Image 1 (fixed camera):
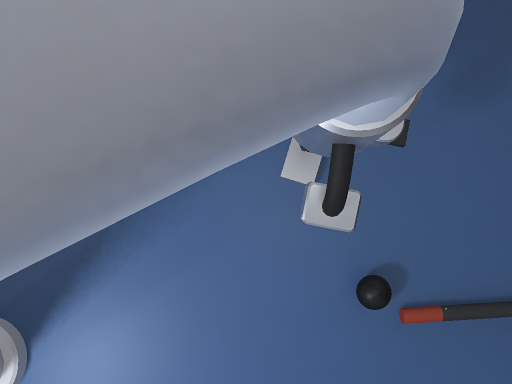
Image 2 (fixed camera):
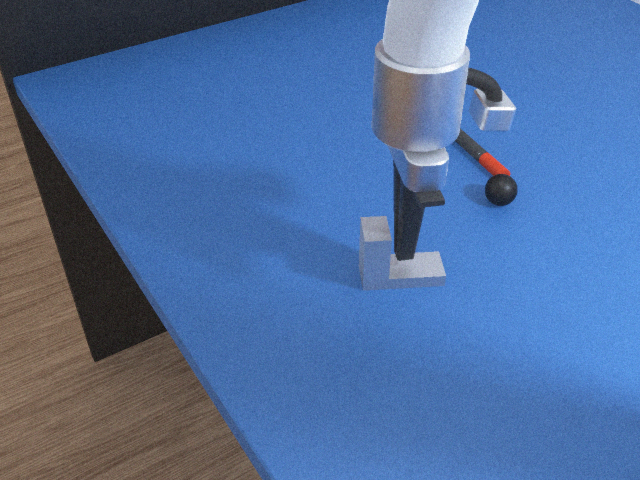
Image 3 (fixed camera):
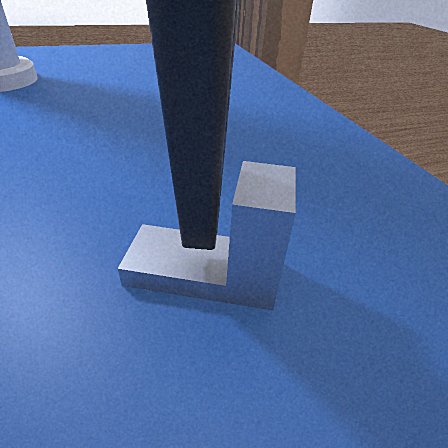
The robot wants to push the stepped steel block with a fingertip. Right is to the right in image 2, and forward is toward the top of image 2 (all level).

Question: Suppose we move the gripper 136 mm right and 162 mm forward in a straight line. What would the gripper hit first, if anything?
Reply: The ball
